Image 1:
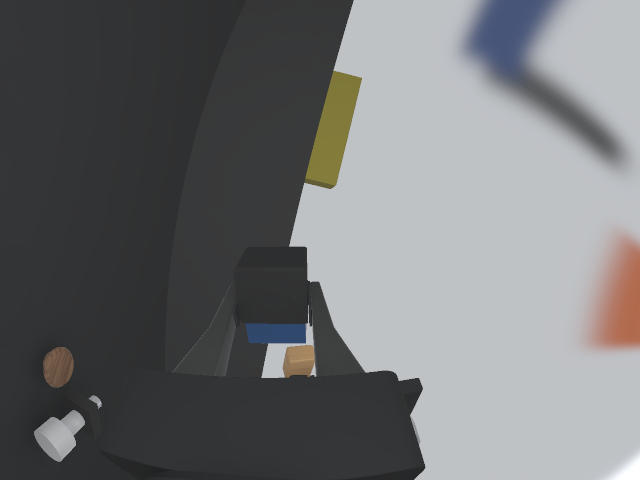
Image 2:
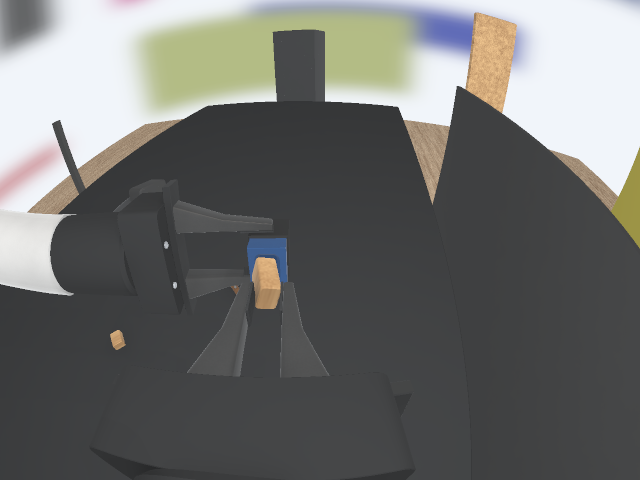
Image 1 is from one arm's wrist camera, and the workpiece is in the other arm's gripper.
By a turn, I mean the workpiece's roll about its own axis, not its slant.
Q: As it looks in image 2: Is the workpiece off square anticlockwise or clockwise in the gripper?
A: Clockwise
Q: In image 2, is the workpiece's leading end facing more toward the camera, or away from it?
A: Away
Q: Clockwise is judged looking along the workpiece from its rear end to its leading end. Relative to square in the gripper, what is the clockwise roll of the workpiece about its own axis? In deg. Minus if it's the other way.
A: 17
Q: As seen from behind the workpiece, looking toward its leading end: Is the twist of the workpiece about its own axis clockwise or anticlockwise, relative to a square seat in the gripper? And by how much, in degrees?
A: Clockwise, 17 degrees
